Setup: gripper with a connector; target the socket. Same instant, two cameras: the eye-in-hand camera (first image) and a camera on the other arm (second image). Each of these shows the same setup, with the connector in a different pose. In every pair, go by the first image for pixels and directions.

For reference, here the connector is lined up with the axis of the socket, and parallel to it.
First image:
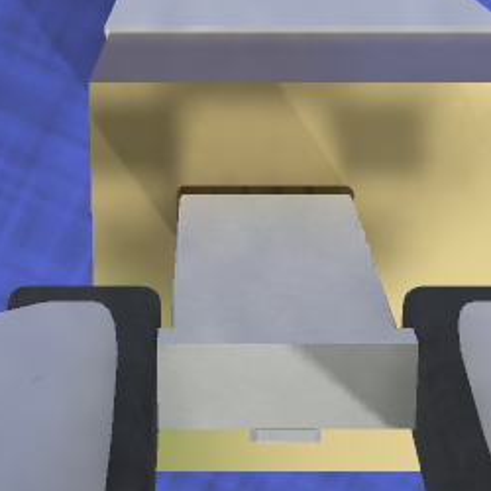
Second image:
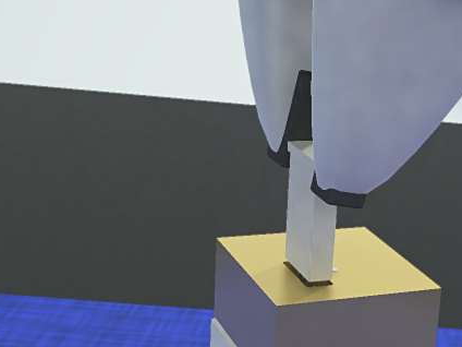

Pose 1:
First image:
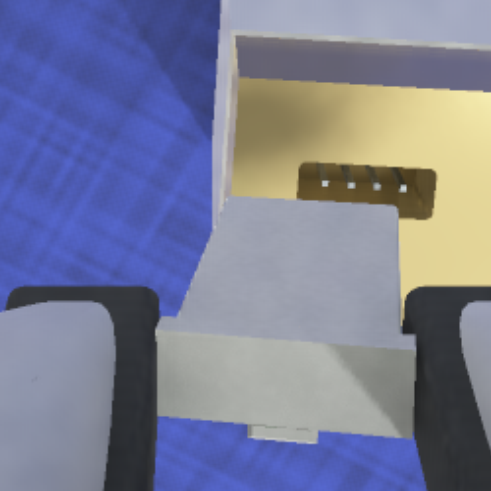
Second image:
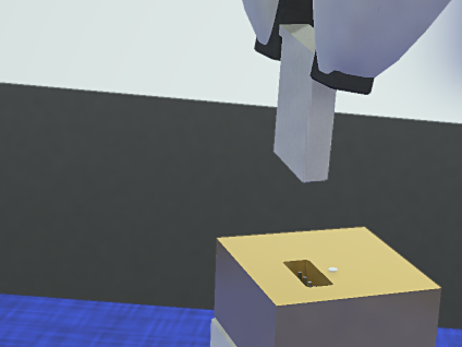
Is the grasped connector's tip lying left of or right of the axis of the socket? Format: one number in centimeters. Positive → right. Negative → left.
-0.6

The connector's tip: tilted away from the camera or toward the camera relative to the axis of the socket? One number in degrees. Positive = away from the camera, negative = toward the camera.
+5

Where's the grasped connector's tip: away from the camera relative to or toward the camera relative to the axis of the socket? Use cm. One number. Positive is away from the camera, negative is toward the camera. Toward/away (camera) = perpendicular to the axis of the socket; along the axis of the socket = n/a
-1.0

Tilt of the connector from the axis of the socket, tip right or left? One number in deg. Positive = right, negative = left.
+8

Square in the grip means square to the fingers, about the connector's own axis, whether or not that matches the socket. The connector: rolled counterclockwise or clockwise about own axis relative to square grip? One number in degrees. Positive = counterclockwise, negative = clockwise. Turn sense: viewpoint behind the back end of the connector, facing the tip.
0

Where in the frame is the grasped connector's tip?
[310, 229]

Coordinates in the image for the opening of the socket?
[366, 191]

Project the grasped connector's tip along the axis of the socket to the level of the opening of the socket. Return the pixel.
[288, 128]

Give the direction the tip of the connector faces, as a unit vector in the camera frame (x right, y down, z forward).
[0.16, -0.17, 0.97]

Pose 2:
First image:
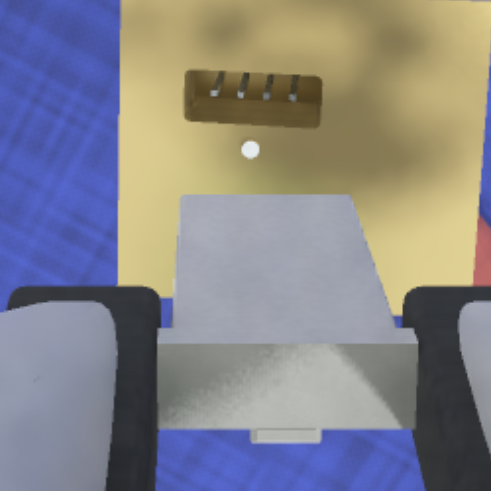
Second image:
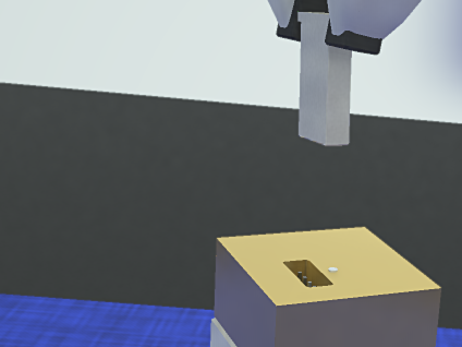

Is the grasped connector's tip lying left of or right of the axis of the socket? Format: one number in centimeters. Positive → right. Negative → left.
+0.4

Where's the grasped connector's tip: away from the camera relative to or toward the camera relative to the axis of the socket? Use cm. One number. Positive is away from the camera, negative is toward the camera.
+0.2

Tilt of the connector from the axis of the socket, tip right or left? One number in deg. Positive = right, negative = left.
-7

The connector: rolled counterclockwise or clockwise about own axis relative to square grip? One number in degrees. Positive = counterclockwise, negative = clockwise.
0

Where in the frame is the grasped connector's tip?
[265, 222]

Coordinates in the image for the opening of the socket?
[252, 99]

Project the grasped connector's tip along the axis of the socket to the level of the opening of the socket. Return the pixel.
[281, 126]

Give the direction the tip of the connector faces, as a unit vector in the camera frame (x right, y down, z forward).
[0.00, -0.19, 0.98]

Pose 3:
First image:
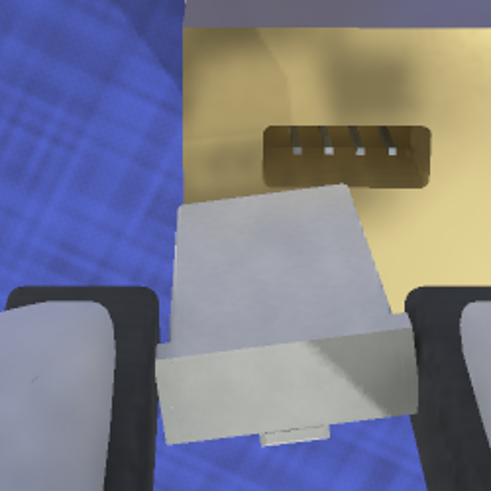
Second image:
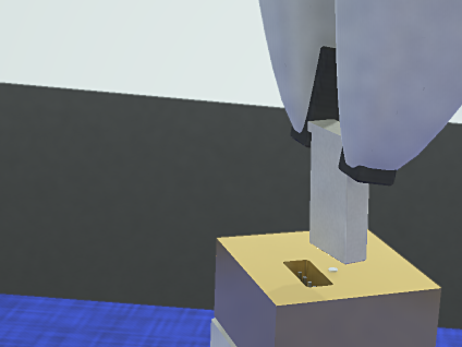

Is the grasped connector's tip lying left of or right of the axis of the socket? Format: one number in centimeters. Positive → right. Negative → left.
-0.8

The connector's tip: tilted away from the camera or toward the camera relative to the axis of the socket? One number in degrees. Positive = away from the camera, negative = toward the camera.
+2

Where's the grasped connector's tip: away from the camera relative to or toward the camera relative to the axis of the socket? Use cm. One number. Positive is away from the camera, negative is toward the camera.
+0.2

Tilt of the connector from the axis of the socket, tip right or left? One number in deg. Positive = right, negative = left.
-1

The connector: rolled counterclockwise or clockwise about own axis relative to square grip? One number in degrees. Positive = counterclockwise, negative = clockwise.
+8

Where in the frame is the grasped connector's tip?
[266, 222]

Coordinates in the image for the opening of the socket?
[346, 157]

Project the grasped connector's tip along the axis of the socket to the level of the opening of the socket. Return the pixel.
[263, 188]

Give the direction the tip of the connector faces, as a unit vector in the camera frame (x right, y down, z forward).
[0.00, -0.19, 0.98]

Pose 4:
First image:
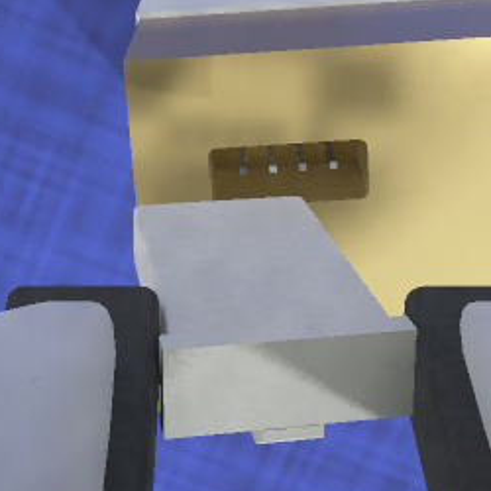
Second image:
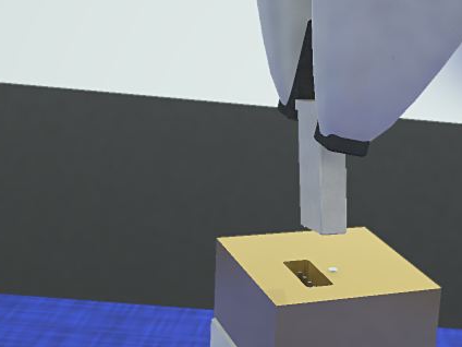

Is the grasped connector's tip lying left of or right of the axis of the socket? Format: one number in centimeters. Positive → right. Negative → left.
-0.7

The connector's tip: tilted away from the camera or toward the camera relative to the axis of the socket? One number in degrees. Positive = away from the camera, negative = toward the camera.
+1

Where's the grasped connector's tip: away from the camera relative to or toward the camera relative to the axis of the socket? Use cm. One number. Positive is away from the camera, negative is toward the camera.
0.0

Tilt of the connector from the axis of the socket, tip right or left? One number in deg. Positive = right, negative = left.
-11

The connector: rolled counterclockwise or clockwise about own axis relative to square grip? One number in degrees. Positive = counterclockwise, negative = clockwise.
0

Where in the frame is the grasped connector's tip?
[218, 229]

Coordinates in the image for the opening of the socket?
[288, 173]

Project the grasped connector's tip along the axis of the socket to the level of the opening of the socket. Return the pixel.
[219, 179]

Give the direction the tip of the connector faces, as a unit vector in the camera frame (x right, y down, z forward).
[-0.17, -0.17, 0.97]
